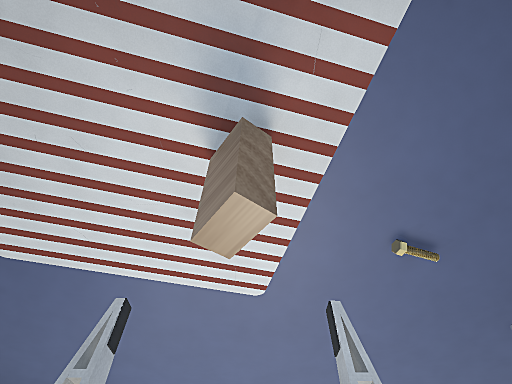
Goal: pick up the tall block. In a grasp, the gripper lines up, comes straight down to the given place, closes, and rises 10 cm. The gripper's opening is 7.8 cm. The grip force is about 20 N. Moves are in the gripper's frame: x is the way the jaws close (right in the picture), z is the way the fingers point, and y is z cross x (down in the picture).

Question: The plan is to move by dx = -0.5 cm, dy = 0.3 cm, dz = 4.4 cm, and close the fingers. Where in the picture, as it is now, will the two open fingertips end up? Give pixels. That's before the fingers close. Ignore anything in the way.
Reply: (151, 227) and (301, 229)

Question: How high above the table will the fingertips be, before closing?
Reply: 7.5 cm

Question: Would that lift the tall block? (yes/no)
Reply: yes
